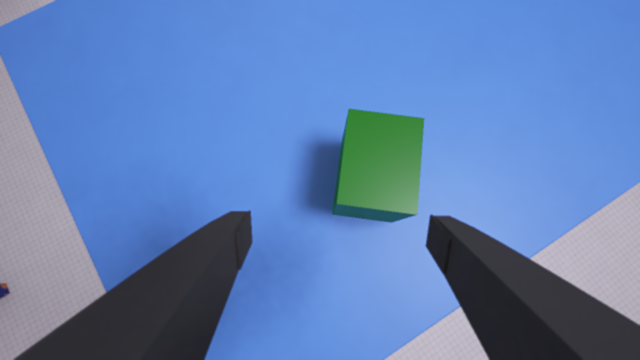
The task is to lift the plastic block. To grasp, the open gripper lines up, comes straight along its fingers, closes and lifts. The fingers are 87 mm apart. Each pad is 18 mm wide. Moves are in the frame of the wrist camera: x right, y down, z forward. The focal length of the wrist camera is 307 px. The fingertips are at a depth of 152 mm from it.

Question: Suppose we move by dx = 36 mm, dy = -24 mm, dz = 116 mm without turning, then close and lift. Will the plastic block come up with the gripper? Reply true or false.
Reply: true

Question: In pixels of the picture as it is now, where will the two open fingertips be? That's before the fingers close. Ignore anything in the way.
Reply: (322, 178) and (422, 180)

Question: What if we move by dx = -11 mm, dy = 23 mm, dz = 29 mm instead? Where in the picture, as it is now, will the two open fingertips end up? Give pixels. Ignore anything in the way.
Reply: (243, 258) and (390, 261)

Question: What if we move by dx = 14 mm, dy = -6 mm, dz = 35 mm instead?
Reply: (287, 207) and (430, 210)
